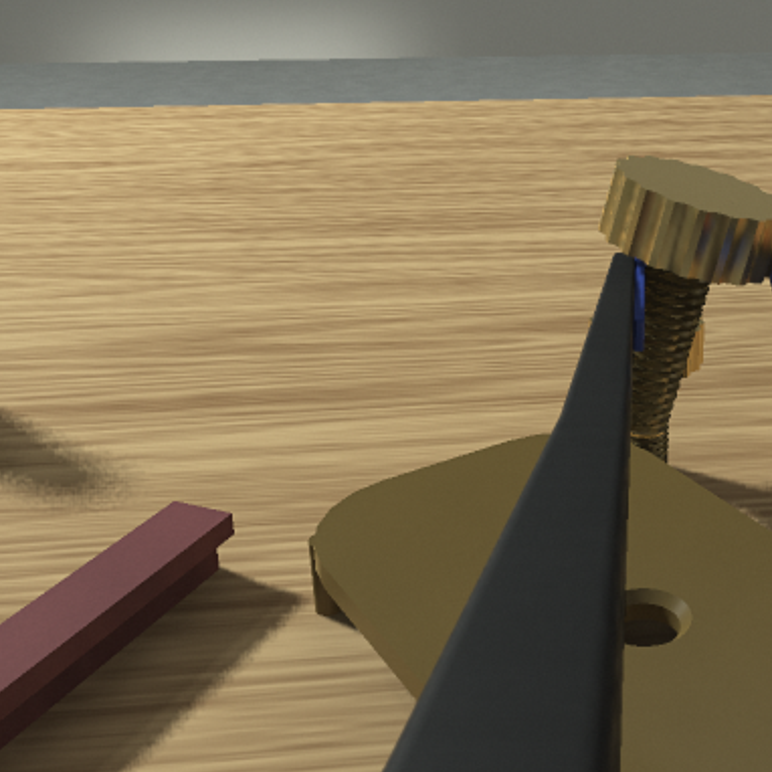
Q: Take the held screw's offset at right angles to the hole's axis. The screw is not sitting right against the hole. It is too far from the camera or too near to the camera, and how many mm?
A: Too near to the camera, by 1.1 mm.
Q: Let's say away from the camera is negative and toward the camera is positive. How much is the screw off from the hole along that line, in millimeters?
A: +1.1 mm
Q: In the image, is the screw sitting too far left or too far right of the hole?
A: Left
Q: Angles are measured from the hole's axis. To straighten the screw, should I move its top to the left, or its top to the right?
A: Top to the left
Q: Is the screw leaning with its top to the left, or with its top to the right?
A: Top to the right
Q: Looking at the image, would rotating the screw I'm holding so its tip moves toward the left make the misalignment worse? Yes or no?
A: Yes
